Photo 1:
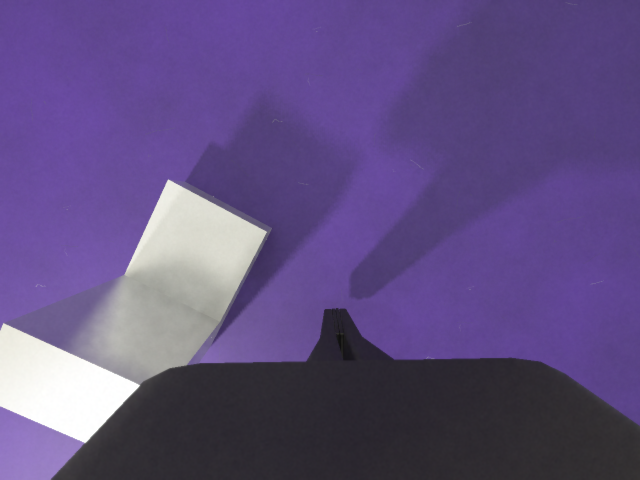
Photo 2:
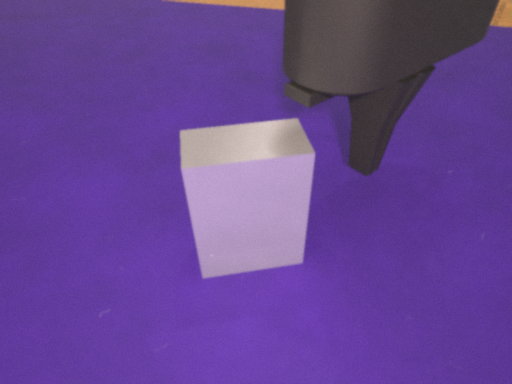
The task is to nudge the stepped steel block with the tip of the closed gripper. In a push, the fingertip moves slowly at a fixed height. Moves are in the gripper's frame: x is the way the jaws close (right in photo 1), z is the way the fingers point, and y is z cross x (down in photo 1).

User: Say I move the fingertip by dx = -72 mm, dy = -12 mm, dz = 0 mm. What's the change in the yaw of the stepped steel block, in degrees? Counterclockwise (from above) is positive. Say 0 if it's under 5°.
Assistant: 0

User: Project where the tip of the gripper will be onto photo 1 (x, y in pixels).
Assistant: (198, 301)
